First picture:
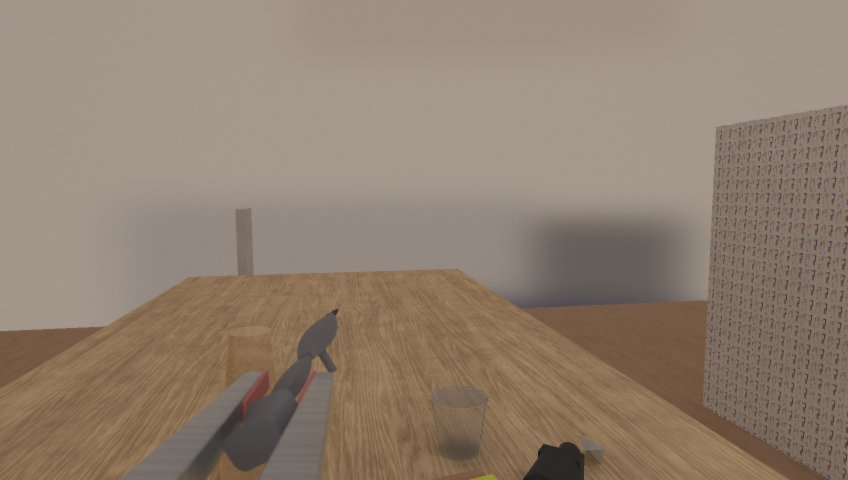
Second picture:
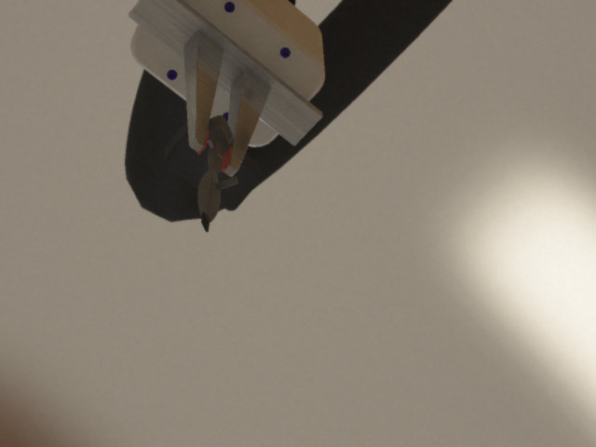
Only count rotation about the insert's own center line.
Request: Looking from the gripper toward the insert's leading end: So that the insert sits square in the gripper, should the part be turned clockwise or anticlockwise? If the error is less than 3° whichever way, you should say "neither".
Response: Clockwise

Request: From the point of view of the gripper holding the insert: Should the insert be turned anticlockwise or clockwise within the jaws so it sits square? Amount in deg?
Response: Clockwise, 28°
